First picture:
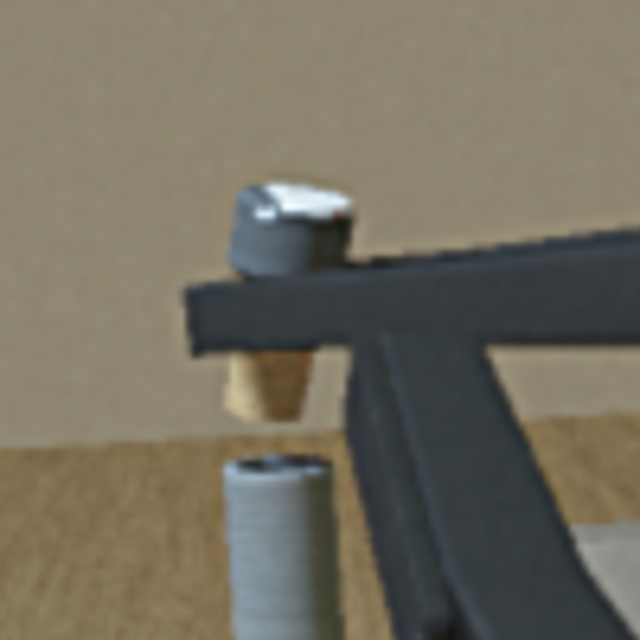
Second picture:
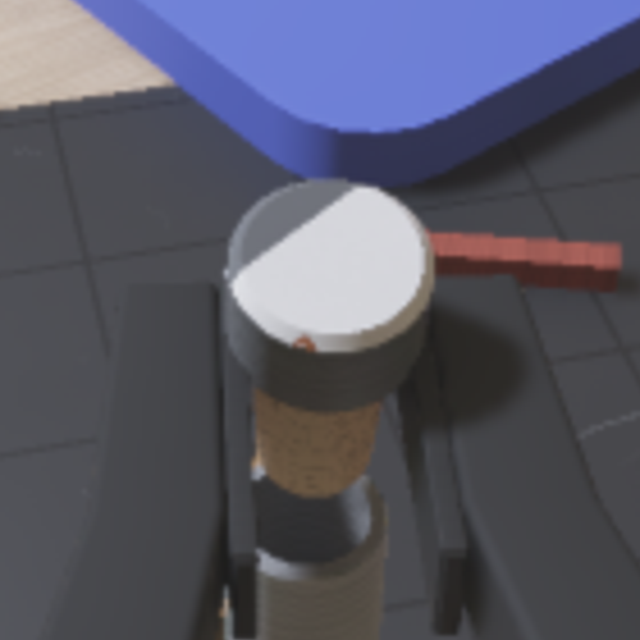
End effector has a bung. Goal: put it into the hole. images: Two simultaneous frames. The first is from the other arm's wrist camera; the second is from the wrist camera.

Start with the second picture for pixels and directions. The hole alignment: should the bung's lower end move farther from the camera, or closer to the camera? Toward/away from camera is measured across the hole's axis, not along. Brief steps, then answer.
The second picture: tip at (313, 444), hole at (305, 513)
The first picture: tip at (264, 412), hole at (278, 463)
Let g be the gap along the axis, d the offset away from the second picture's camera, and s the offset to the right in the second picture
s ≈ 0.6 mm
In the second picture it looks 6.2 mm out along the axis: 0.64 g + 0.77 d = 6.2
In the first picture it looks 7.2 mm out along the axis: 0.98 g + 0.1 d + 0.15 s = 7.2
Solving: g = 7.0 mm, d = 2.2 mm
=> closer
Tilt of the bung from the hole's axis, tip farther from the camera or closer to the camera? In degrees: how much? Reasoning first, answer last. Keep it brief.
If it were straight, the bung would be seen about 42° from end-on
It's seen about 28° from end-on
Its upper end leans 42 - 28 = 14° closer to the camera, so its tip points farther from the camera
=> 14° farther
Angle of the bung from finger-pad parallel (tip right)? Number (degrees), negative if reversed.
0
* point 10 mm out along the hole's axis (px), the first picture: (273, 391)
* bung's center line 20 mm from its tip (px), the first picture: (285, 271)
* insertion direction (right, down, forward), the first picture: [0.08, 0.99, 0.09]
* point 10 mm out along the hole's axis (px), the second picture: (307, 440)
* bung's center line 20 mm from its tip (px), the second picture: (324, 328)
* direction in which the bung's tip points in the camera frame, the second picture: [0.00, 0.57, 0.82]
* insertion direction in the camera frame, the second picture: [0.02, 0.74, 0.67]
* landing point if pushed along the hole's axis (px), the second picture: (312, 494)
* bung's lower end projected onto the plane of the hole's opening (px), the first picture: (267, 462)
